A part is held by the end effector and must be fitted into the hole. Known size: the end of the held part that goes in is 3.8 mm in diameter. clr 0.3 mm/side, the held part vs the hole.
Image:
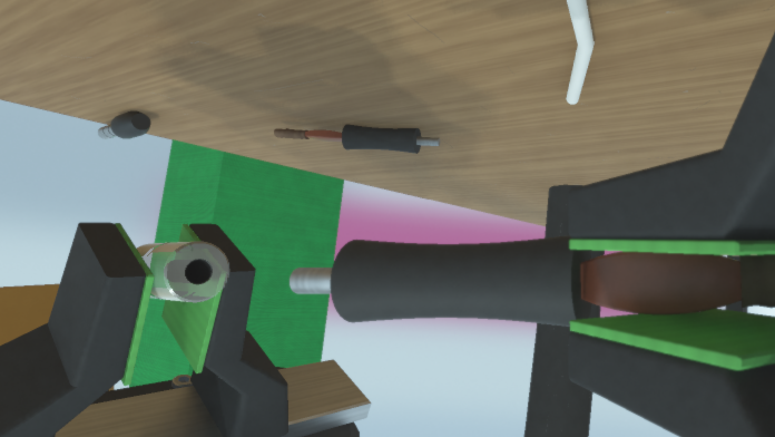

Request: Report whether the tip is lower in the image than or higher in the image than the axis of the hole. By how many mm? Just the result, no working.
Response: lower, 1 mm

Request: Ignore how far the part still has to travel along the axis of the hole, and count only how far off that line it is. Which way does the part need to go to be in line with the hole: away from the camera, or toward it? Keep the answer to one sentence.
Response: It needs to go toward the camera.

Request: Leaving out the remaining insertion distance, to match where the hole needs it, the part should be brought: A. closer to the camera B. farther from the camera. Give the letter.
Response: A

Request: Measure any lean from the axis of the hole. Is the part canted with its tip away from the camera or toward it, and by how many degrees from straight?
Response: Tip toward the camera, 21°

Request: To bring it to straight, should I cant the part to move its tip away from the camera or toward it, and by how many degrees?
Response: Tip away from the camera, 21°

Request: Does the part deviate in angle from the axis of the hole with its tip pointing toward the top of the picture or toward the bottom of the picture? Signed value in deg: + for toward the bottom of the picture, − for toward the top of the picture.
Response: 2
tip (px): (298, 280)
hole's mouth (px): (198, 271)
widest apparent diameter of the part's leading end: 26 px
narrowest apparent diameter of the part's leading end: 18 px
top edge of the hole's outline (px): (200, 259)
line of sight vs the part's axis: 50°
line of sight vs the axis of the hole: 22°

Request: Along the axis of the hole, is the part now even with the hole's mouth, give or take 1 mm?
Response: no
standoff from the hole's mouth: 33 mm
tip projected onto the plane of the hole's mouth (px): (201, 276)
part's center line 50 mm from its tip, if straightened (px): (572, 292)
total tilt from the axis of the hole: 21°
